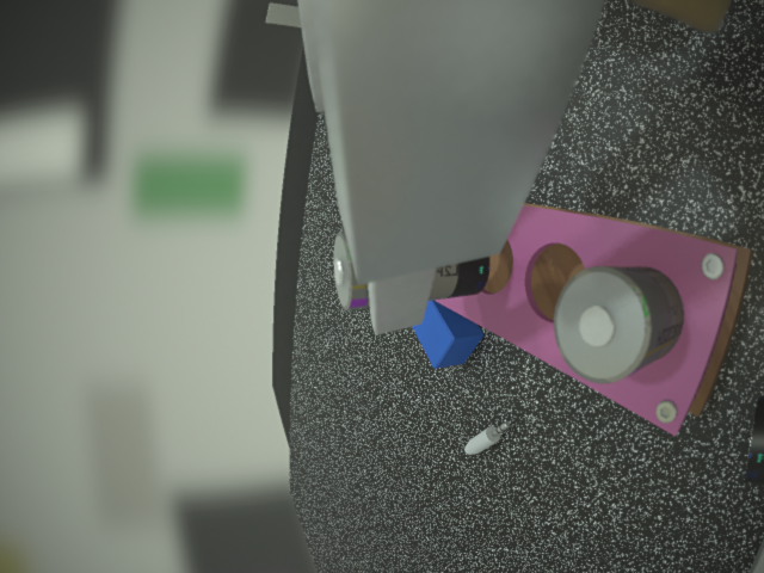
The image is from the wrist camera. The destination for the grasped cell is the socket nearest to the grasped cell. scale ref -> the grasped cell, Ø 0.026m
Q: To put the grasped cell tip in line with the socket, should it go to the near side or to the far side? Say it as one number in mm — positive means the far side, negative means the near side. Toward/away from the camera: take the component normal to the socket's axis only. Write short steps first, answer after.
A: Leading end at (470, 260), socket at (489, 261)
Gap along the axis ≈ 9.4 mm
Pushed straight in, it lands at (488, 261)
Its miss has a component of 0.2 px to the far side
Scale that way ≈ 1.71 px/mm
Offset = 0.2 / 1.71 = 0.1 mm
So: -0.1

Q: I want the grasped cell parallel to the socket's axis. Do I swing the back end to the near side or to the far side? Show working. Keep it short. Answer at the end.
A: If it were straight, the grasped cell would be seen about 50° from end-on
It's seen about 57° from end-on
Its back end leans 57 - 50 = 7° to the far side, so its leading end points to the near side
So: near side

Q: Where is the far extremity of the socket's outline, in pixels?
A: (467, 260)

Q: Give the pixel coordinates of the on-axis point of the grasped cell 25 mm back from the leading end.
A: (410, 265)

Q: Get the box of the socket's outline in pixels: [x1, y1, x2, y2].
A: [467, 227, 513, 294]

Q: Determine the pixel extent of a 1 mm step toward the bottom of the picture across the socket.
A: 2.5

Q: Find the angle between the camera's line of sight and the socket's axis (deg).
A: 47

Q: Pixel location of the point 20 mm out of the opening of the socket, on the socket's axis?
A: (448, 260)

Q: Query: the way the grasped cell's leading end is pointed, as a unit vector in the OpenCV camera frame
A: [0.95, -0.09, 0.31]
